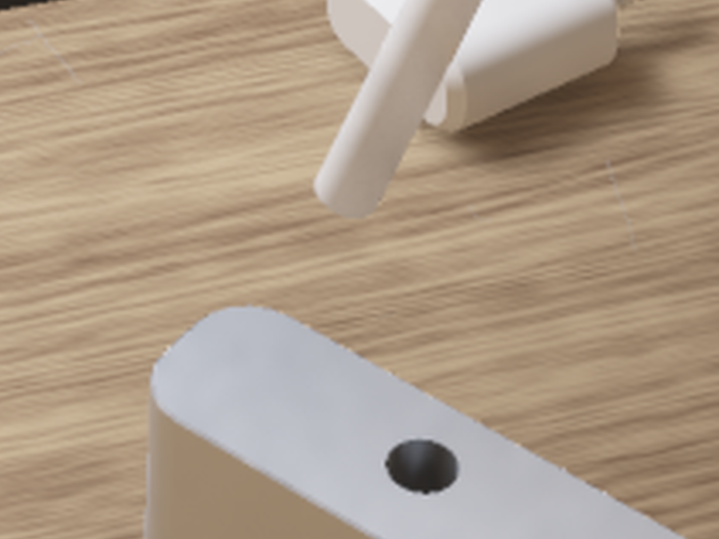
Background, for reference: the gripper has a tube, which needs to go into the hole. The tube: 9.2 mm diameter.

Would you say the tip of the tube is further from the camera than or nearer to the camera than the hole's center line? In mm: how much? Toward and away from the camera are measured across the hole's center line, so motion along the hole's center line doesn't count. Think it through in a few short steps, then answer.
Bottom at [343, 199], hole at [422, 466]
Gap along the axis ≈ 14.3 mm
Pushed straight in, it lands at [337, 274]
Its miss has a component of 182.2 px further from the camera
Scale that way ≈ 5.29 px/mm
Offset = 182.2 / 5.29 = 34.4 mm
Final answer: 34.4 mm further
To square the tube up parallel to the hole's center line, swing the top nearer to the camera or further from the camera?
Nearer
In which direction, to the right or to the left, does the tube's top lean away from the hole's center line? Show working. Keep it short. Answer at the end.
Bottom at [343, 199]
30 mm back along its center line: [430, 27]
If it were straight, that would be at [357, 31]
The difference has a component of 72.1 px to the right
At about 7.62 px/mm, that's 72.1 / 7.62 = 9.5 mm
Its top leans asin(9.5 / 30) = 18° that way, so its bottom points to the left
Final answer: Right
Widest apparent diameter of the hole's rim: 74 px
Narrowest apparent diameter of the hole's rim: 54 px
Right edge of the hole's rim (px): [459, 470]
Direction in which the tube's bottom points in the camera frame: [-0.34, 0.78, 0.52]
